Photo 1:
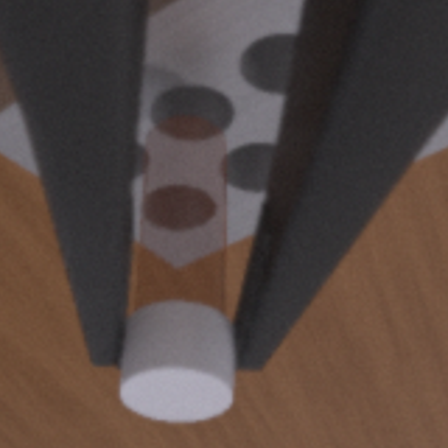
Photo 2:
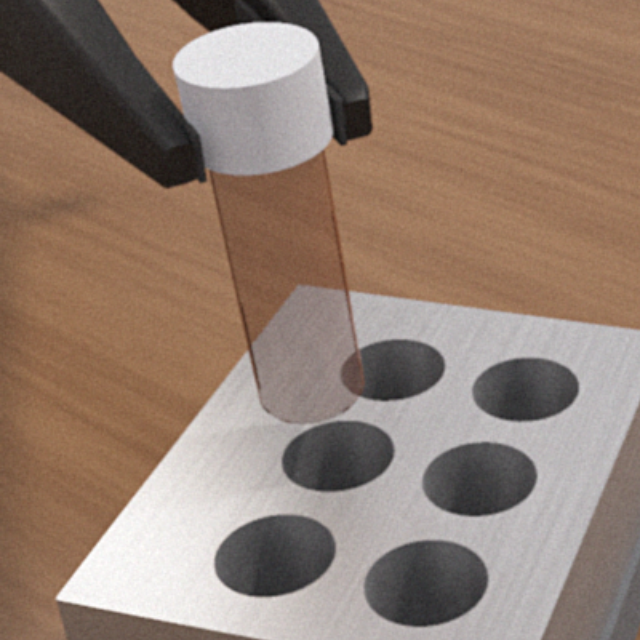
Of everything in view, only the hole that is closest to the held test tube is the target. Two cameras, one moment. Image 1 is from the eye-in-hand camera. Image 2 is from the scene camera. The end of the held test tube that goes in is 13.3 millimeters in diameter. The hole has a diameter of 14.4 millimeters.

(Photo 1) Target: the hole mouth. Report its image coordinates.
(192, 113)

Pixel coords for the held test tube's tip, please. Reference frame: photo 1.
(186, 140)

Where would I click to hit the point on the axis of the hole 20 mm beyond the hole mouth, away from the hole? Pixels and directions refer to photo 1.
(194, 206)

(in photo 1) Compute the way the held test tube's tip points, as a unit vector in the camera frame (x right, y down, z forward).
[0.07, -0.91, 0.40]

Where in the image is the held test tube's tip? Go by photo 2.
(313, 394)

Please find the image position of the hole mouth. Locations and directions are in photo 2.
(338, 455)

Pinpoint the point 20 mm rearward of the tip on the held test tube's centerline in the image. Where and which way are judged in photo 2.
(286, 261)

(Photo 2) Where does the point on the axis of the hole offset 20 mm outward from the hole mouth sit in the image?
(320, 325)

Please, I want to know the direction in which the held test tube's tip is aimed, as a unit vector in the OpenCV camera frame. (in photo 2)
[0.07, 0.84, 0.54]

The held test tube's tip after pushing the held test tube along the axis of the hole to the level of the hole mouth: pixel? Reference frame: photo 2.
(320, 446)

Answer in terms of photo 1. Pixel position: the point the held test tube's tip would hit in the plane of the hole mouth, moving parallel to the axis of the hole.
(185, 102)

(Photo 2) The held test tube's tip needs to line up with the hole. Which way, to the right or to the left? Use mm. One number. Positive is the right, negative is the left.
2.0

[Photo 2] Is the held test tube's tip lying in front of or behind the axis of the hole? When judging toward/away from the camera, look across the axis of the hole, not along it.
Behind

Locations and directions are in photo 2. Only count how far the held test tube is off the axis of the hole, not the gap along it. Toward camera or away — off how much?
2.3 mm away from the camera.

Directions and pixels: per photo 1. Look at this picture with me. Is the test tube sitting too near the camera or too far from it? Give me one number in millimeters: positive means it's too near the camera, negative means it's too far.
+2.9 mm

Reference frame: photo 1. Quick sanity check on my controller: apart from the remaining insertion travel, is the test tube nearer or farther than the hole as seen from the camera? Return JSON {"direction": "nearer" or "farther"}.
{"direction": "nearer"}
